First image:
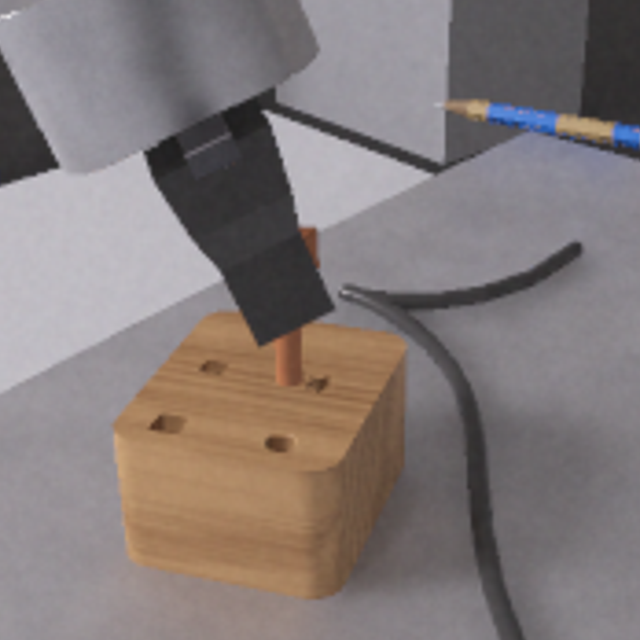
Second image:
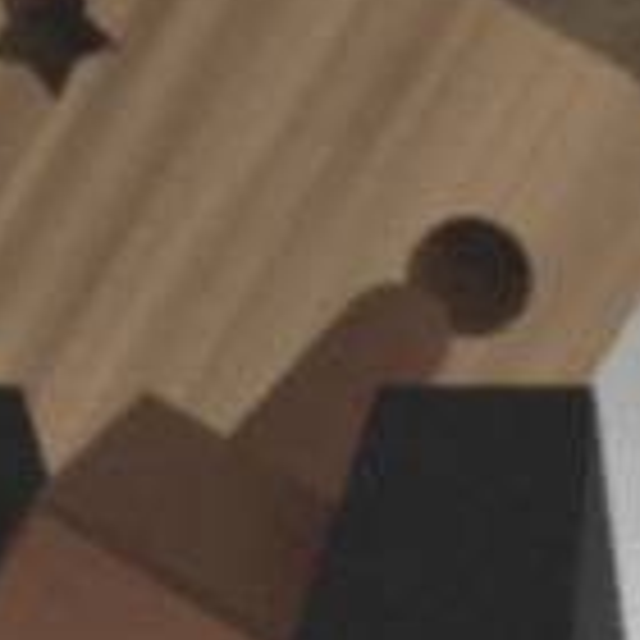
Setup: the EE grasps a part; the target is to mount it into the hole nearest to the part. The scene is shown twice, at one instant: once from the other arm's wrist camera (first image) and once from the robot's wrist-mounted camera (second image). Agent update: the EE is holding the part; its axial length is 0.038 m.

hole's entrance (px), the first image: (280, 442)
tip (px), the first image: (289, 380)
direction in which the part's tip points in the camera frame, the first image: [-0.04, 0.88, 0.47]
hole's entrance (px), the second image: (468, 276)
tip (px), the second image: (395, 336)
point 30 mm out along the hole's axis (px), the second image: (331, 478)
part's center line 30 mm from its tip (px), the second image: (180, 595)
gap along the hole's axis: 17.4 mm
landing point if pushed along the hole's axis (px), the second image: (467, 235)
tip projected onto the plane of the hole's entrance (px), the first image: (291, 441)
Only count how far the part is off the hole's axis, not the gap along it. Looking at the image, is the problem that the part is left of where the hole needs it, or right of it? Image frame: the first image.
It's right of it.
